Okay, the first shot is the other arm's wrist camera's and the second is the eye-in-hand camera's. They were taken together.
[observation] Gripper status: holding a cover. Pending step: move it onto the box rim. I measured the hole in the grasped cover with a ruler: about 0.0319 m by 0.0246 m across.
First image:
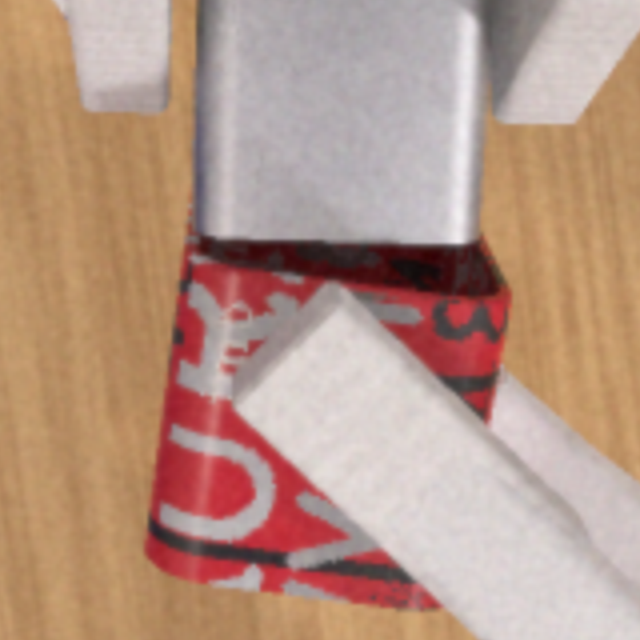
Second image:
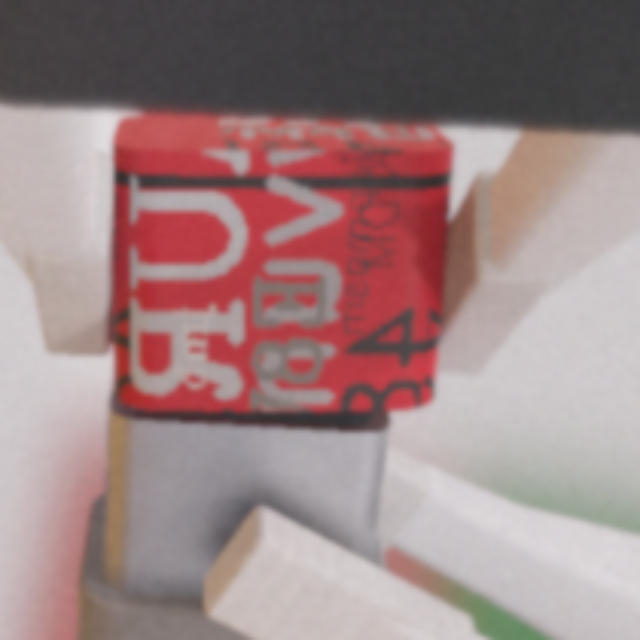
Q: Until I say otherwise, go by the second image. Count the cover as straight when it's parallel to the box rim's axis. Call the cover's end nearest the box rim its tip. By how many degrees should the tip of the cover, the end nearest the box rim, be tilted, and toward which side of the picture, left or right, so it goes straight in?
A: 3° to the left
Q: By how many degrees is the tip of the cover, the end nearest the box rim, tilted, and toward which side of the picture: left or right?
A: 3° to the right
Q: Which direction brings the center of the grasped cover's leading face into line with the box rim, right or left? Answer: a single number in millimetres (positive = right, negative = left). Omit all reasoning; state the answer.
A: -2.2
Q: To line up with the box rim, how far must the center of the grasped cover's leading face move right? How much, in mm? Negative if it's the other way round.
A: -2.2
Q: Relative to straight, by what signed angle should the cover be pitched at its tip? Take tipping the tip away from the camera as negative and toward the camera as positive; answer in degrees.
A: -6°
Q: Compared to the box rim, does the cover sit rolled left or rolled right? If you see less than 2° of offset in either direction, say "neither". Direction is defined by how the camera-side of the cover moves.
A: neither
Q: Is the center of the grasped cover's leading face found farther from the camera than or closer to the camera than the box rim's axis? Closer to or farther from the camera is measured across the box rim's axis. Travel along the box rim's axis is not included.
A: closer
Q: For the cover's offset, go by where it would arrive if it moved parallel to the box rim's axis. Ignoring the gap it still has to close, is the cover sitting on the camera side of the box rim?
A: Yes
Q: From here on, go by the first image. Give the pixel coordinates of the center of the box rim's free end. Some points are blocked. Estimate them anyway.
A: (324, 202)
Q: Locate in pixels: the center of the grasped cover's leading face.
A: (340, 229)
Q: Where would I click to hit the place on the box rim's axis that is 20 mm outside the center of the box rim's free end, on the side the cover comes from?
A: (315, 419)
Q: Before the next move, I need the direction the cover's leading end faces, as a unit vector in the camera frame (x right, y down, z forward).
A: [0.13, -0.96, -0.24]
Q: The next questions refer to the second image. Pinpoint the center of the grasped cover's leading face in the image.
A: (268, 371)
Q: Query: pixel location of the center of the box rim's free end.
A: (248, 380)
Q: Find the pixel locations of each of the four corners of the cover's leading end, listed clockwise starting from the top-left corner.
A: (121, 335), (401, 337), (443, 413), (110, 411)
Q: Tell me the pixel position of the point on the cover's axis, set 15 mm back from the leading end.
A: (273, 238)
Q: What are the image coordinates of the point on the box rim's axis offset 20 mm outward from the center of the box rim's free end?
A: (261, 210)
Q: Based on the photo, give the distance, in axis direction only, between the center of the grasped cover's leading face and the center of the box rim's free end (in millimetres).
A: 2.0
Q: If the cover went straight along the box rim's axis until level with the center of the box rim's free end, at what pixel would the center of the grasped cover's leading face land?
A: (267, 386)
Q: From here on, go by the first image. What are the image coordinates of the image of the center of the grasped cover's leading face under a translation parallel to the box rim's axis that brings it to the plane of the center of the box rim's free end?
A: (341, 207)
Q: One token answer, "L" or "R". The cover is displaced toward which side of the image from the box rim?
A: R
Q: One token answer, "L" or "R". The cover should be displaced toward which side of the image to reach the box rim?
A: L
